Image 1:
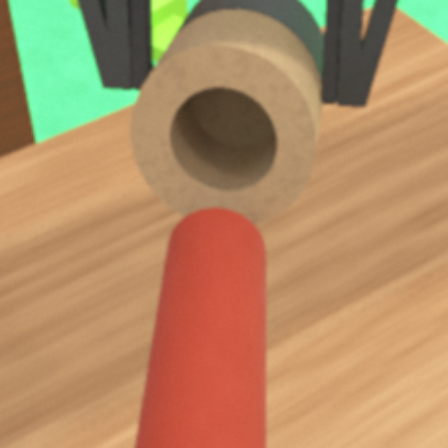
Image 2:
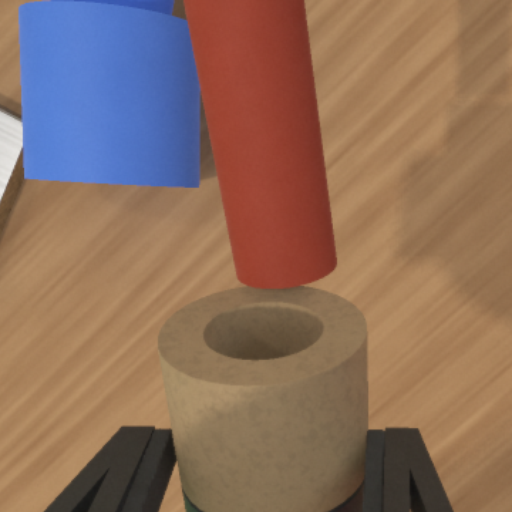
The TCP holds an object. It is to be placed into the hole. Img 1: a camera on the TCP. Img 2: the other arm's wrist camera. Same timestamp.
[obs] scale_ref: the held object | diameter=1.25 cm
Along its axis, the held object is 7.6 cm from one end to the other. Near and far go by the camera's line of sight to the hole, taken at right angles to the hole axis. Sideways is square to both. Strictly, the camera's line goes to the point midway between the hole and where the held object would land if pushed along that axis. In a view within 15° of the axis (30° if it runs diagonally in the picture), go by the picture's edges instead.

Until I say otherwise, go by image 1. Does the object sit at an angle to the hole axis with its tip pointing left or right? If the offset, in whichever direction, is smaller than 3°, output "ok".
Left
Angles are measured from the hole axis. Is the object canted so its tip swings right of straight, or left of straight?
Left
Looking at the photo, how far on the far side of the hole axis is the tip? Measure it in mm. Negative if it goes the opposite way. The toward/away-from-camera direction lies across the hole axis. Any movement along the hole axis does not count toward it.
13.9
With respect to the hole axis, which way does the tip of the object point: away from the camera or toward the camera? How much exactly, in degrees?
0°
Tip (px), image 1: (216, 253)
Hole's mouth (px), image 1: (223, 141)
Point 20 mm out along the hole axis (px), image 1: (201, 204)
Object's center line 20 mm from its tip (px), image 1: (210, 333)
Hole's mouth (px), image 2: (264, 329)
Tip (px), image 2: (287, 267)
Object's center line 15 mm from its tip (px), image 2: (267, 146)
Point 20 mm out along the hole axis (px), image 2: (247, 145)
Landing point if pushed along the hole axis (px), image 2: (287, 273)
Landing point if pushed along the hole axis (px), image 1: (217, 251)
